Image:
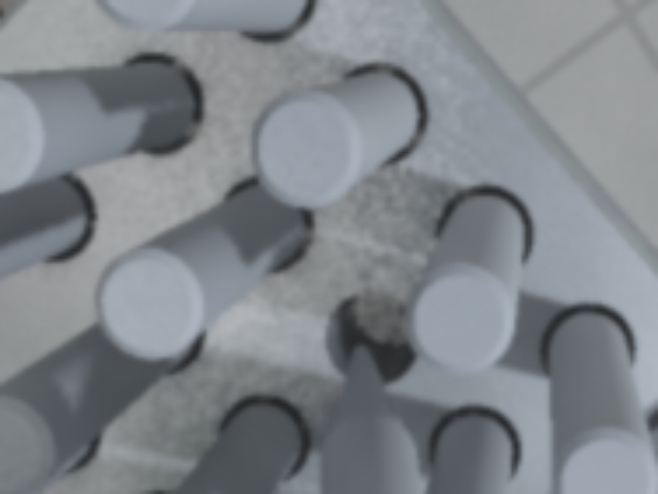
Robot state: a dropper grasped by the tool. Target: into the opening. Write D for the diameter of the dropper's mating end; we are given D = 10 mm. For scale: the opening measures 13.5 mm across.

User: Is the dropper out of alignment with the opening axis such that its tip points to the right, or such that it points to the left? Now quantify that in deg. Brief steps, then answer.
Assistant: Tip at [361, 352]
30 mm back along its center line: [366, 436]
If it were straight, that would be at [334, 398]
The difference has a component of 31.3 px to the right
At about 8.77 px/mm, that's 31.3 / 8.77 = 3.6 mm
Its tail end leans asin(3.6 / 30) = 7° that way, so its tip points to the left
So: left, 7°
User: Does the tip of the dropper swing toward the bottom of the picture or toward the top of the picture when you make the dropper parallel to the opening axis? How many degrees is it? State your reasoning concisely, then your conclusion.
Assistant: Tip at [361, 352]
30 mm back along its center line: [366, 436]
If it were straight, that would be at [334, 398]
The difference has a component of 38.2 px toward the bottom of the picture
At about 8.7 px/mm, that's 38.2 / 8.7 = 4.4 mm
Its tail end leans asin(4.4 / 30) = 8° that way, so its tip points toward the top of the picture
So: down, 8°
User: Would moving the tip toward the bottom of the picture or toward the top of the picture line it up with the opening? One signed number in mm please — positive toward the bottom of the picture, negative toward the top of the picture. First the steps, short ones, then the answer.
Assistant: Tip at [361, 352], opening at [372, 339]
Gap along the axis ≈ 20.7 mm
Pushed straight in, it lands at [375, 327]
Its miss has a component of 12.4 px toward the top of the picture
Scale that way ≈ 7.14 px/mm
Offset = 12.4 / 7.14 = 1.7 mm
So: 1.7
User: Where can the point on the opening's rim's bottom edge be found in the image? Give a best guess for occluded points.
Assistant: [373, 387]
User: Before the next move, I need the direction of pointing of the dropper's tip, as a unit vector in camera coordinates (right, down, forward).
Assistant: [-0.06, -0.47, 0.88]
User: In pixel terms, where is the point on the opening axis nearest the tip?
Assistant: [357, 366]
